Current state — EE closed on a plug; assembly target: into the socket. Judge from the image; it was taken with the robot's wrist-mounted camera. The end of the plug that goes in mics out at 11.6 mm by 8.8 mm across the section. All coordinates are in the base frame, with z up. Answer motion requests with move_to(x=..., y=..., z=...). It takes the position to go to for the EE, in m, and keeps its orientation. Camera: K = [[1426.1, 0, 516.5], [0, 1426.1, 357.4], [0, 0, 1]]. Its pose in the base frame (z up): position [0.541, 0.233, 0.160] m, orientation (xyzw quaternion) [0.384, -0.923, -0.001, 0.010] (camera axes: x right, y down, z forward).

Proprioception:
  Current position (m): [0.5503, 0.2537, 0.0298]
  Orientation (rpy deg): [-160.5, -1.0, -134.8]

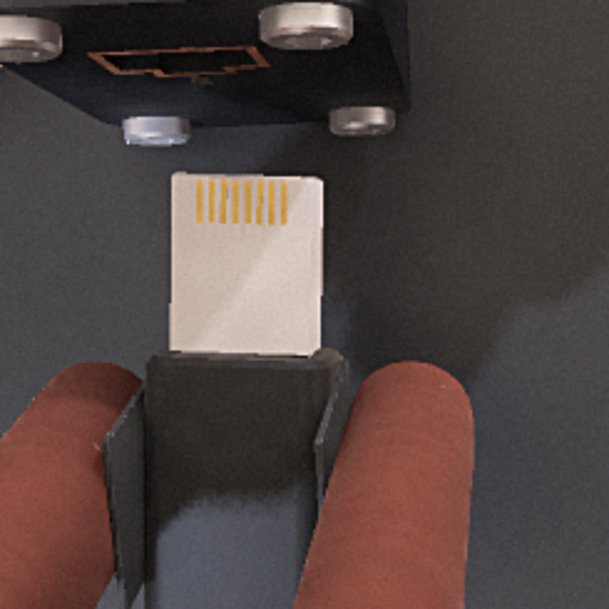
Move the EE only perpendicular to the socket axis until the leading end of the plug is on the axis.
move_to(x=0.5539, y=0.2577, z=0.0292)
